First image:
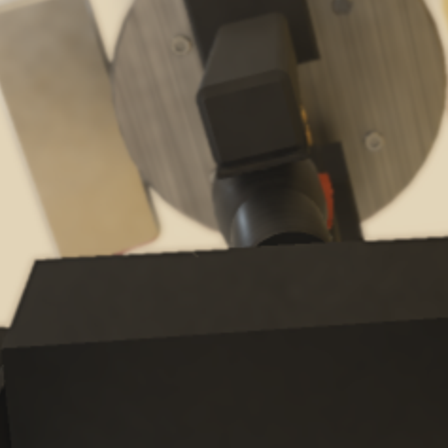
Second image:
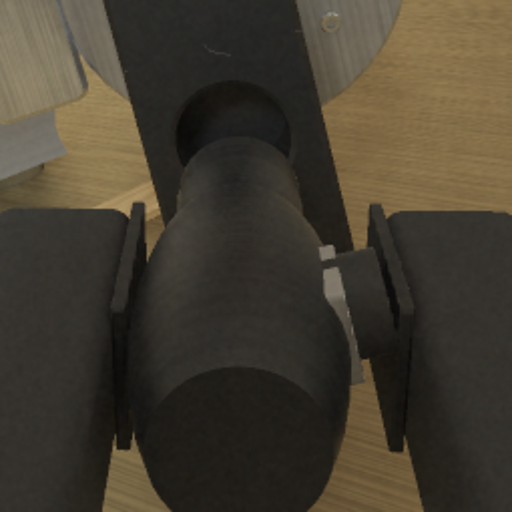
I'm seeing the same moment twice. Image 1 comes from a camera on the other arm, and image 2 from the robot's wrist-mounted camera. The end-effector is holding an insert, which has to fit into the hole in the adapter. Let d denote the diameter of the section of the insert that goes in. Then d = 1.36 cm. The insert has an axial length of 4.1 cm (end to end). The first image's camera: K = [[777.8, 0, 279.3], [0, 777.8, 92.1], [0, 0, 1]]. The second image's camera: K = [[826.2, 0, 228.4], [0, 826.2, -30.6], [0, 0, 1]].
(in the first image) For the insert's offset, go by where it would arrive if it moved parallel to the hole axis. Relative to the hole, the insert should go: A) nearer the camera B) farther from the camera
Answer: A
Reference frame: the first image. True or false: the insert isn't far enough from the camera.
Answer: False
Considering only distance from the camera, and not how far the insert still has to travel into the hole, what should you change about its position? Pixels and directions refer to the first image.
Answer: Move it closer to the camera
